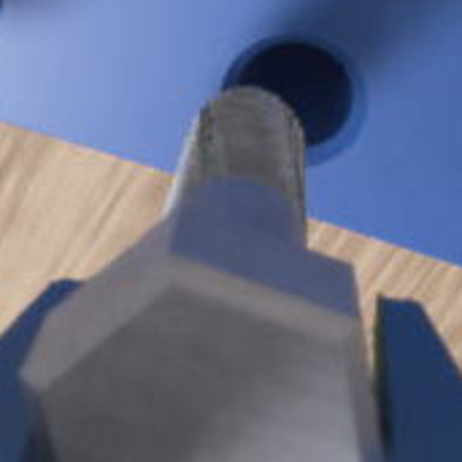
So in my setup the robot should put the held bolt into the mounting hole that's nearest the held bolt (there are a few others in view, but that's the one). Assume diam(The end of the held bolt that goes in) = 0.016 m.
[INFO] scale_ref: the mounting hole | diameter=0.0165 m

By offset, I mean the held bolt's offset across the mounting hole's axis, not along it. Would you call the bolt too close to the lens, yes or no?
No
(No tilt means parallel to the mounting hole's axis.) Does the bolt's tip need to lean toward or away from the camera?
It needs to lean toward the camera.
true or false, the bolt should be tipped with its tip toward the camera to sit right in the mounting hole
true
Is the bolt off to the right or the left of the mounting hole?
It's off to the left.
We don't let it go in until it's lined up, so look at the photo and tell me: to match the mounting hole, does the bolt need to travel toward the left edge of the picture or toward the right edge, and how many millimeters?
Toward the right edge, 6 mm
